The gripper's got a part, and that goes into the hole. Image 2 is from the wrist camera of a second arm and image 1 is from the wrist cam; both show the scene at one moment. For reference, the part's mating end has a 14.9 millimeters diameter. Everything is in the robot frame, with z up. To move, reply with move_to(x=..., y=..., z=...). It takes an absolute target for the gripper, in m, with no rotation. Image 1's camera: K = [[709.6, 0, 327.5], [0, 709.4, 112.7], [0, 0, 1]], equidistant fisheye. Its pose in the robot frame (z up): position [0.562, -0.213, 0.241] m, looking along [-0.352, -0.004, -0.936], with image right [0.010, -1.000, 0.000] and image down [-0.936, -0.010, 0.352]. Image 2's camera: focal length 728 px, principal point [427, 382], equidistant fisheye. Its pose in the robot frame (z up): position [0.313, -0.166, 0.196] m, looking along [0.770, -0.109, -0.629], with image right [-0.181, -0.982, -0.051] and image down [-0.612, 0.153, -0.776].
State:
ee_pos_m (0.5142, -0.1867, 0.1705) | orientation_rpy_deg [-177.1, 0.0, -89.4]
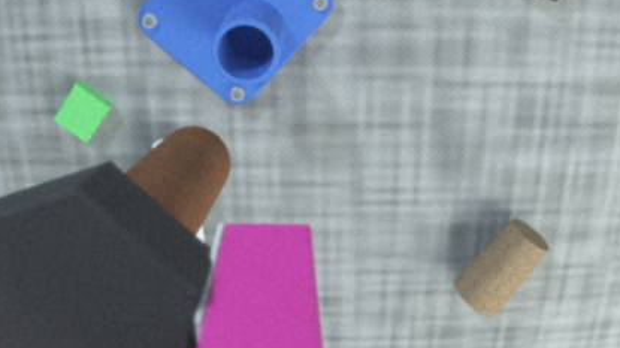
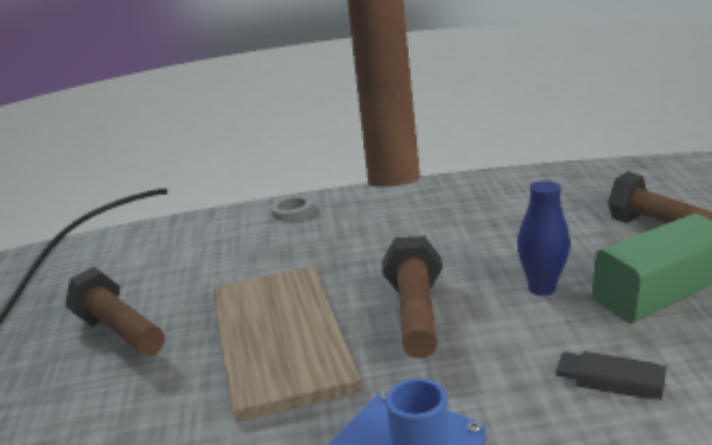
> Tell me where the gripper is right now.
(0.5142, -0.1867, 0.1705)
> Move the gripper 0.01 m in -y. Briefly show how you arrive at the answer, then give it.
Now at (0.5142, -0.1867, 0.1705)
Move by (0.0000, -0.0100, 0.0000)
x: 0.5142 + 0.0000 = 0.5142
y: -0.1867 - 0.0100 = -0.1967
z: 0.1705 + 0.0000 = 0.1705
=> move_to(x=0.5142, y=-0.1967, z=0.1705)
